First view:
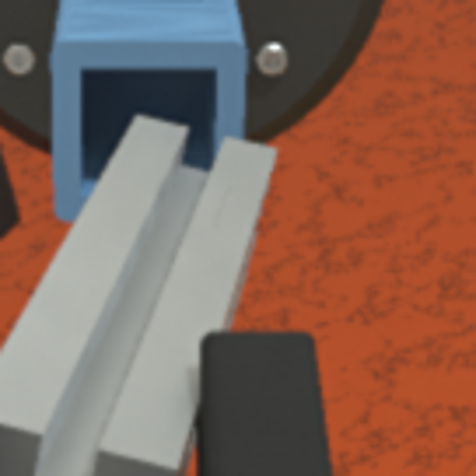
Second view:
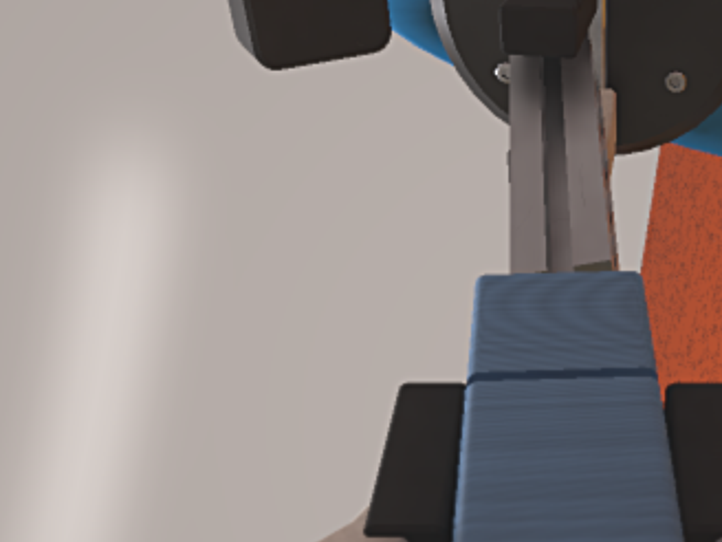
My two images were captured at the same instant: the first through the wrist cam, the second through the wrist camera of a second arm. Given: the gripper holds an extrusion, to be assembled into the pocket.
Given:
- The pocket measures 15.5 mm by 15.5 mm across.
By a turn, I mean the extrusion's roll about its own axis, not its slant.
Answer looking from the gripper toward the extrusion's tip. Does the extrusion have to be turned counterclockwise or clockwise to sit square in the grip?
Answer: Counterclockwise
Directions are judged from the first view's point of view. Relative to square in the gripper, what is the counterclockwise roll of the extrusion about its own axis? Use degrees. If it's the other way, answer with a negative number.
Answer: -10
